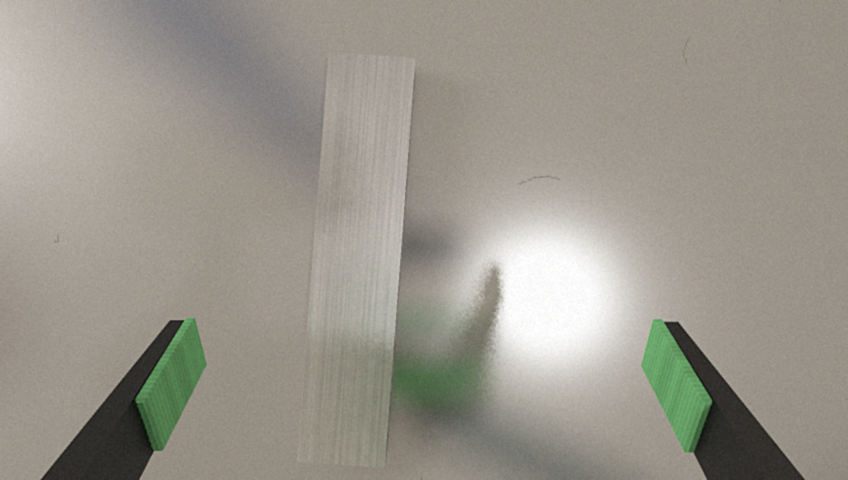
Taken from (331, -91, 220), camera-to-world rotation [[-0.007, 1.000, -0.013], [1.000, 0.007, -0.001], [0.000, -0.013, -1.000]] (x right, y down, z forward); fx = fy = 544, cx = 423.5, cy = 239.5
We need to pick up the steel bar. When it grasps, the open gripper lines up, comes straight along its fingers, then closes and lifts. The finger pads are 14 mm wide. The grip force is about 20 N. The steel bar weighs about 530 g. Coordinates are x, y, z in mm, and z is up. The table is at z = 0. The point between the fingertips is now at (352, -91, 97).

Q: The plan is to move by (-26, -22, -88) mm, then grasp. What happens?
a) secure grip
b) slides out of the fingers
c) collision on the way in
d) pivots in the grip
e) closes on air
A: a

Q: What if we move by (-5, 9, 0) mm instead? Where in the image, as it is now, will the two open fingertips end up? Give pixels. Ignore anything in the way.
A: (242, 321) and (686, 322)

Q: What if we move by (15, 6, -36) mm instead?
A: (273, 369) and (616, 370)

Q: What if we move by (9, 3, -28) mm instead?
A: (252, 357) and (615, 358)

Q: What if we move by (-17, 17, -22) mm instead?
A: (298, 263) and (675, 264)
